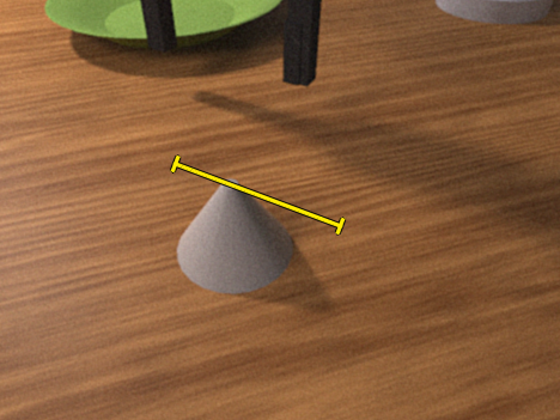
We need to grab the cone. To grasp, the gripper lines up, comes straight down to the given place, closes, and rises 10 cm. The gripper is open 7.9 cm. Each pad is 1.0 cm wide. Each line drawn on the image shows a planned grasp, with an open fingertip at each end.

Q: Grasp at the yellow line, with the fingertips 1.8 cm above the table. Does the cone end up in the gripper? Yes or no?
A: No
